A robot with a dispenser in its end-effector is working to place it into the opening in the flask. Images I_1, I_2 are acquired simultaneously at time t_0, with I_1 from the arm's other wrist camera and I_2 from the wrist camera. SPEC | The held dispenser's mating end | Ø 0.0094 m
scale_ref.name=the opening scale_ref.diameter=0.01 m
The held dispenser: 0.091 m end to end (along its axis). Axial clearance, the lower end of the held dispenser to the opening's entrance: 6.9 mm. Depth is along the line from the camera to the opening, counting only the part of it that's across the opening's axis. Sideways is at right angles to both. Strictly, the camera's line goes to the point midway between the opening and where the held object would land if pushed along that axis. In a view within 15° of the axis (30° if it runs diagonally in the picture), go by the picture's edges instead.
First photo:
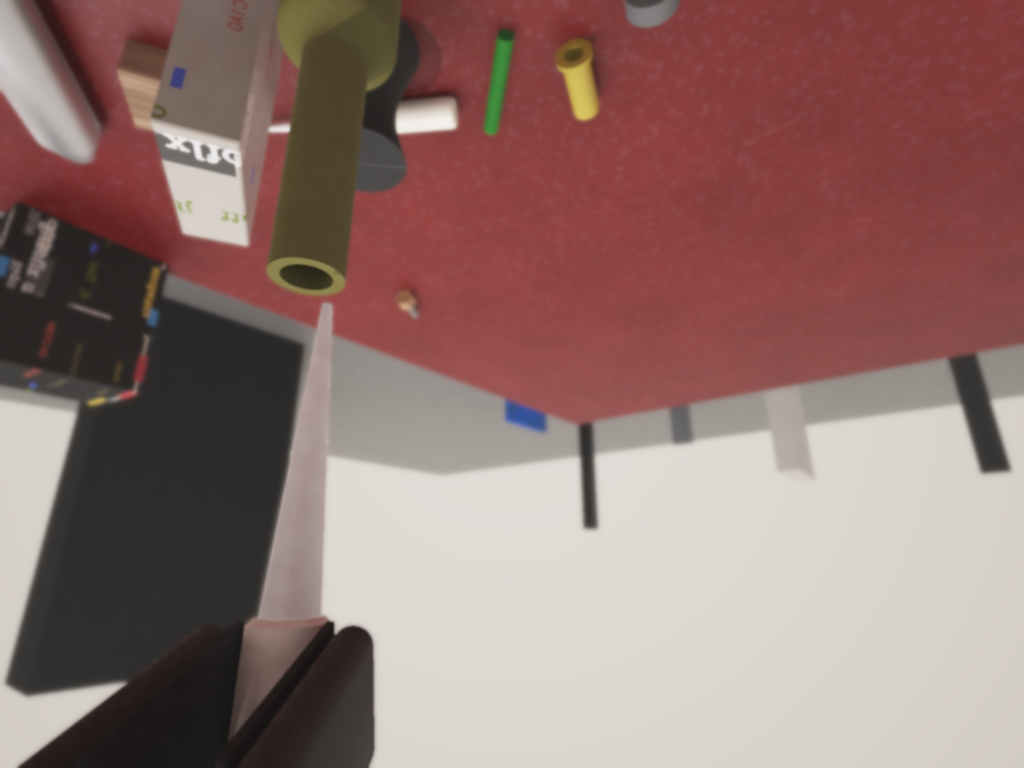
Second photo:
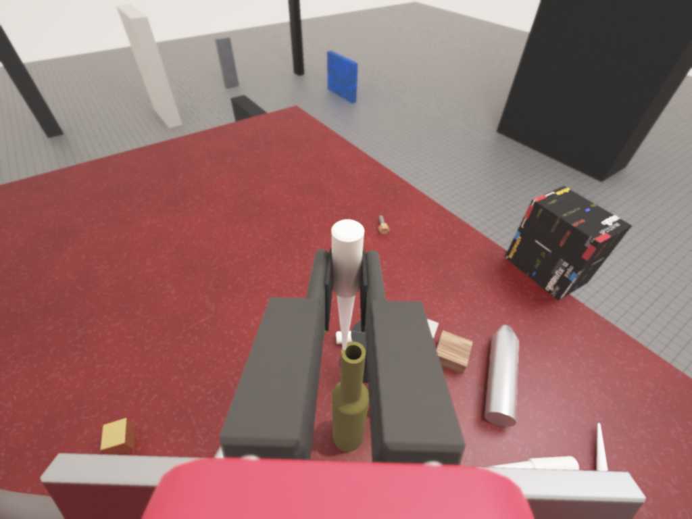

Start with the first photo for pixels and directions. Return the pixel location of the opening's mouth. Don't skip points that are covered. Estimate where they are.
(306, 277)

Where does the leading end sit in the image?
(327, 305)

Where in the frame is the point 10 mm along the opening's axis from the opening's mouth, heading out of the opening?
(300, 324)

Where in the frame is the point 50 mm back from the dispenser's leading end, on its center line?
(293, 586)

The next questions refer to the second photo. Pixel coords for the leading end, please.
(344, 348)

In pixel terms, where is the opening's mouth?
(353, 352)

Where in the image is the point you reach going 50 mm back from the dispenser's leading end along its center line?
(345, 294)

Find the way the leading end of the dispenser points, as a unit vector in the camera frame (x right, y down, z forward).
[-0.01, 0.69, 0.72]

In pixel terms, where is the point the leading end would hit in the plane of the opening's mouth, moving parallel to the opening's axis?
(344, 354)

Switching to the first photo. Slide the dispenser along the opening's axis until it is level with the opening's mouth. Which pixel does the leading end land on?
(331, 273)

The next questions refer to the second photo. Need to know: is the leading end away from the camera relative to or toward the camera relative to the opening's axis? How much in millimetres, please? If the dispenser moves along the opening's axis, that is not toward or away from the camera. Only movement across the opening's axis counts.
toward, 1.7 mm

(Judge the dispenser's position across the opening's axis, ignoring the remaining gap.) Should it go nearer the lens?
No

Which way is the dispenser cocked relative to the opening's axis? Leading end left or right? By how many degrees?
0 degrees

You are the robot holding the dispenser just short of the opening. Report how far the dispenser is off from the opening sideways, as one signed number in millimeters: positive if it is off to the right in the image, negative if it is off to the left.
-5.4 mm

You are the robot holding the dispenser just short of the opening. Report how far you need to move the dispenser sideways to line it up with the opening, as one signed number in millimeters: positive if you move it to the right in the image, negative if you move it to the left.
+5.4 mm

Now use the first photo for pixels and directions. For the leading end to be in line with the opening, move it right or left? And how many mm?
left, 4.3 mm

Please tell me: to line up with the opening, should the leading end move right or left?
left

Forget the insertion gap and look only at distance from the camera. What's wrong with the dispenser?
Too close to the camera.

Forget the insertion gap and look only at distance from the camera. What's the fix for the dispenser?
Move it away from the camera.
